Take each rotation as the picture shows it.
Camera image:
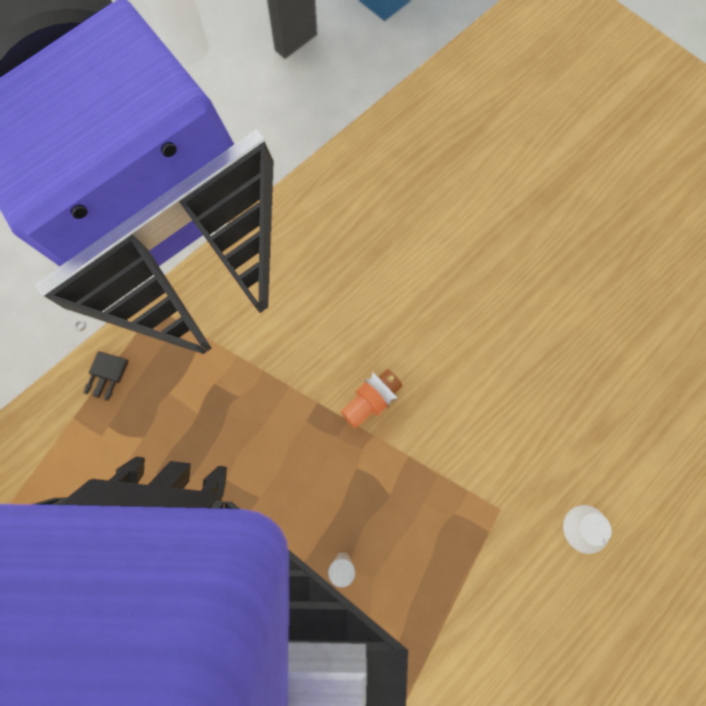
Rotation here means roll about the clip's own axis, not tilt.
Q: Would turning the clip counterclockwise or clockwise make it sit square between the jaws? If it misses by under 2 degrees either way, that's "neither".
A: Counterclockwise
